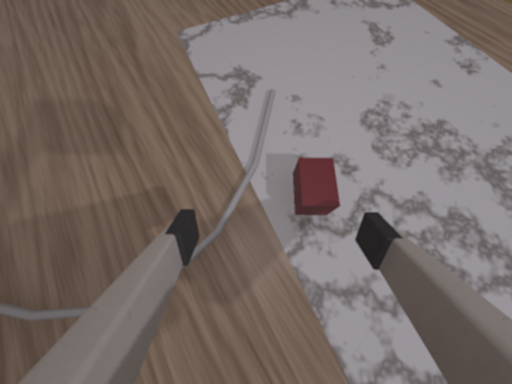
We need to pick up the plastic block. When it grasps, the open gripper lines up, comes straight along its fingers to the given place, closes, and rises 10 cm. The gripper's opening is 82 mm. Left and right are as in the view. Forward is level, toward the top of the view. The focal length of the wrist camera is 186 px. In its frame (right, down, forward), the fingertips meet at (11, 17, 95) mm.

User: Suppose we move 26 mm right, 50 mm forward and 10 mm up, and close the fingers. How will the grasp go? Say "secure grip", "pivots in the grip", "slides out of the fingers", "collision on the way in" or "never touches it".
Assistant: never touches it

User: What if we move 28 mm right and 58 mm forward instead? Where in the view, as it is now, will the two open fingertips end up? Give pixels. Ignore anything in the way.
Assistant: (252, 130) and (385, 132)

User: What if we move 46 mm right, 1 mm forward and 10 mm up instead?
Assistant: (291, 217) and (471, 221)

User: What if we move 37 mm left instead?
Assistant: (125, 223) and (285, 226)

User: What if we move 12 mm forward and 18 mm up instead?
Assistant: (188, 187) and (374, 190)

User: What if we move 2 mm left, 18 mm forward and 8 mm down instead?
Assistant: (202, 195) and (343, 197)

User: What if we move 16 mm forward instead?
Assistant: (200, 194) and (352, 196)

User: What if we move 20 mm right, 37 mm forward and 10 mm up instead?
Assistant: (237, 151) and (392, 153)
